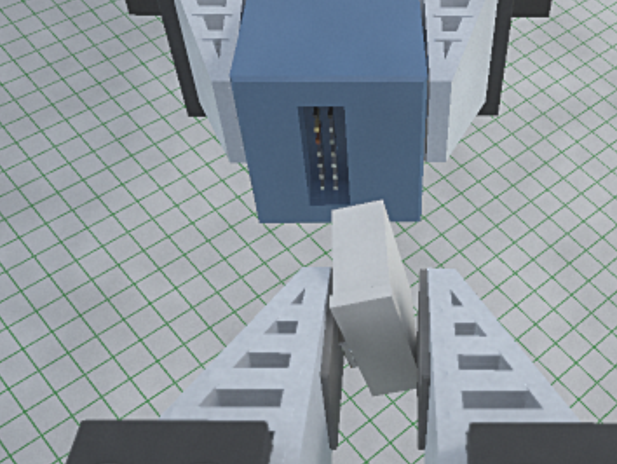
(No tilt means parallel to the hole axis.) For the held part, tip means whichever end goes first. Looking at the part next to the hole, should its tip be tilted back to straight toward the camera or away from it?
Its tip should be tilted back away from the camera.
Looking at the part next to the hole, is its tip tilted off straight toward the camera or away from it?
Its tip is tilted off toward the camera.
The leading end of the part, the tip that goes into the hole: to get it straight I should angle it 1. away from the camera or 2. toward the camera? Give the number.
1
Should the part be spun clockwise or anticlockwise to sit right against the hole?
clockwise
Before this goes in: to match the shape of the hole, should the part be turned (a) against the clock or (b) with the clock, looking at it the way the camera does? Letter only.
b
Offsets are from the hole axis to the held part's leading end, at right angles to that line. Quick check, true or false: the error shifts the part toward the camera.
True
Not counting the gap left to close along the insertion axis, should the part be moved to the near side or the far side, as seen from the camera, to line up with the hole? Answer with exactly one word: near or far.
far
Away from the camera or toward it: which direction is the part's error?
Toward the camera.
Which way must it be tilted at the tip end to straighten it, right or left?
right
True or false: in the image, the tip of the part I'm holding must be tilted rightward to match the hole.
True
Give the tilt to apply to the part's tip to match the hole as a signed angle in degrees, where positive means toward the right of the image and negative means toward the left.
+2.4°
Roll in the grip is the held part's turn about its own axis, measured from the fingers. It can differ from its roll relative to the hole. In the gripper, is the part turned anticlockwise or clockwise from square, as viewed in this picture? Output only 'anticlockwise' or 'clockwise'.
anticlockwise
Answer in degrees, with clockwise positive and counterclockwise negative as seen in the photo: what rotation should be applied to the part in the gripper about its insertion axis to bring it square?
+12.8°
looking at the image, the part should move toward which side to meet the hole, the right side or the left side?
the left side
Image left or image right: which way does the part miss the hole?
Image right
